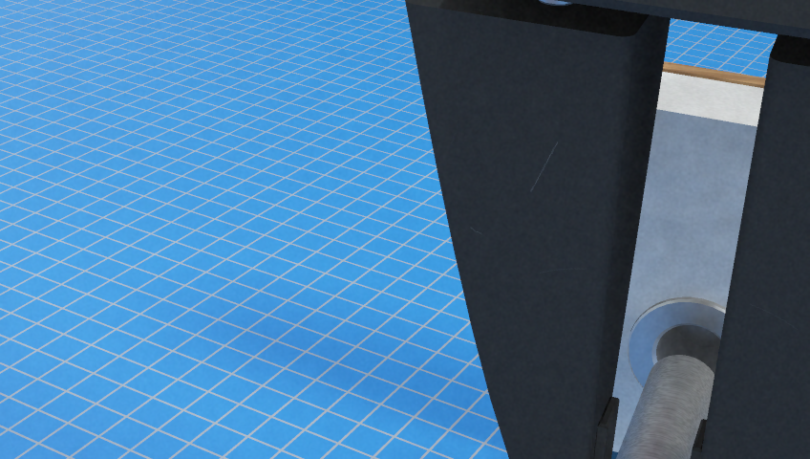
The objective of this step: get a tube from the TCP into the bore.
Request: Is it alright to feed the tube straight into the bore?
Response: Yes. It's lined up and straight, so push it straight in.
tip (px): (683, 385)
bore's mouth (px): (691, 358)
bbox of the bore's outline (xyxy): [655, 326, 728, 389]
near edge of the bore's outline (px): (702, 329)
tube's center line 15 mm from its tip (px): (668, 429)
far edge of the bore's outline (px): (681, 387)
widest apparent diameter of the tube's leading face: 72 px
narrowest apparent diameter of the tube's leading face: 59 px
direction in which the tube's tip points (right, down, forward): [0.36, -0.41, 0.84]
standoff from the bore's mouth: 9.6 mm
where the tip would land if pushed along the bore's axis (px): (692, 359)
